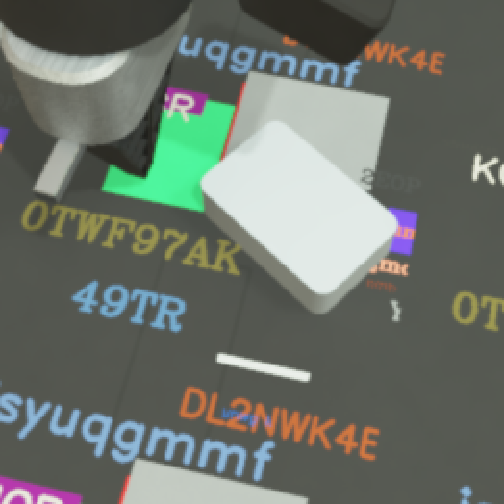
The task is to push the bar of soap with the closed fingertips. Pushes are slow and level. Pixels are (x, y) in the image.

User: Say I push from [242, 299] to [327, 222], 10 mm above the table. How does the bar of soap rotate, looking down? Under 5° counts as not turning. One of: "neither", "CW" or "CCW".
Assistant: CCW
